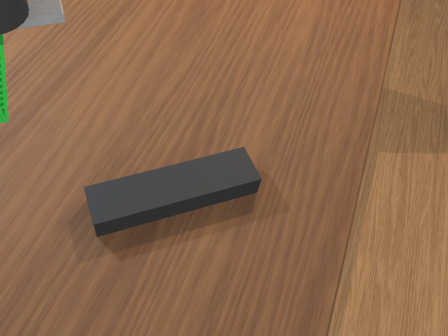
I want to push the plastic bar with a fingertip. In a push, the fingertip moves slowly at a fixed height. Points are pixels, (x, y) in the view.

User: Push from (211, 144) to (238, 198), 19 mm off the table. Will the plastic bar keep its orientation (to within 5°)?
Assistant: No
